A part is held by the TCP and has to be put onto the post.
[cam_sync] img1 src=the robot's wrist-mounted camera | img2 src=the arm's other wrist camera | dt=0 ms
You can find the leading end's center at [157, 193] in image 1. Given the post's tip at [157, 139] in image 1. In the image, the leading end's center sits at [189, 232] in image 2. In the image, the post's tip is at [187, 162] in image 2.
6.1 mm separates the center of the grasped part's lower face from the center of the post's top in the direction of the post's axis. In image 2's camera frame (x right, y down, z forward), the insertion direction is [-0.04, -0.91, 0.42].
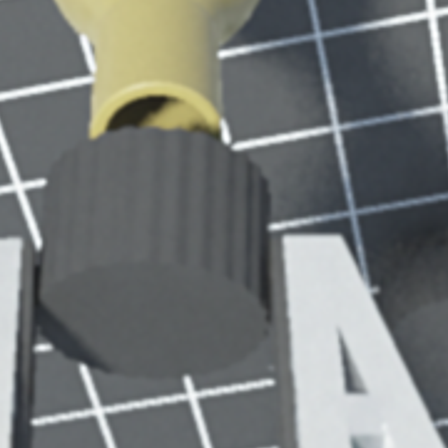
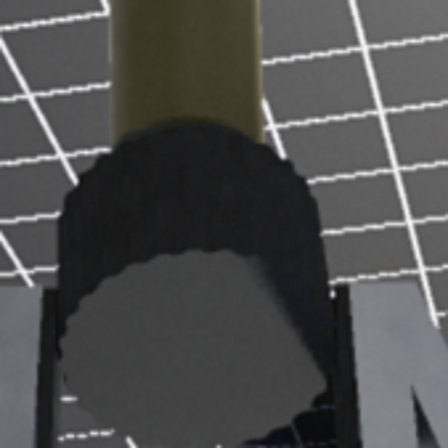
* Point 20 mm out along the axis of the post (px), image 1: [157, 299]
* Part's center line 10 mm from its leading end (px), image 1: [152, 302]
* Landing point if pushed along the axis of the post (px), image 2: [187, 155]
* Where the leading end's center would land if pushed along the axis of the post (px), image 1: [157, 148]
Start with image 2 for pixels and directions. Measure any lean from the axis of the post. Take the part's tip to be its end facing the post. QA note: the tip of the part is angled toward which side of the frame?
Left
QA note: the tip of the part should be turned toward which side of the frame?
Right
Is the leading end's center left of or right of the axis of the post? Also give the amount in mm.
0.0 mm
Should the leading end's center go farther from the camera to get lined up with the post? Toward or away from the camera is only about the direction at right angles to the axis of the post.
Yes
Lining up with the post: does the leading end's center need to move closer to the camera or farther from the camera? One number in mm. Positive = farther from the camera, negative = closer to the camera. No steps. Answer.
0.9
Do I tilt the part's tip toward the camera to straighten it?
Yes.
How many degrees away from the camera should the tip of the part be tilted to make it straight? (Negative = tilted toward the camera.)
-19°
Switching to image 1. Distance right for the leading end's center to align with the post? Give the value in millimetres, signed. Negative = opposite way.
0.0
